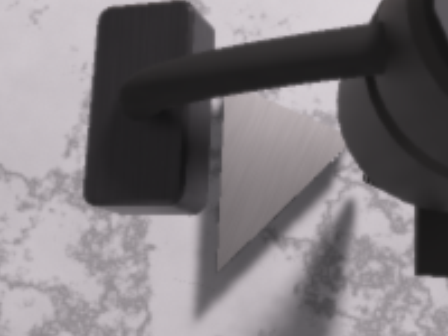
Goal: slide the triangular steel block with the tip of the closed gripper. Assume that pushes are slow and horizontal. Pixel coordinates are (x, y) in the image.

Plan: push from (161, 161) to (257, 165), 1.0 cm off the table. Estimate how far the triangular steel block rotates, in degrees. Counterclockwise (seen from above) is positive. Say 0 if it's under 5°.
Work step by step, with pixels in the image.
In the image, it goes mostly right.
The center of mass is at (264, 166).
The push's line passes through the center of mass.
Pushing right, through the center of mass, slides it with almost no turn.
Answer: 0
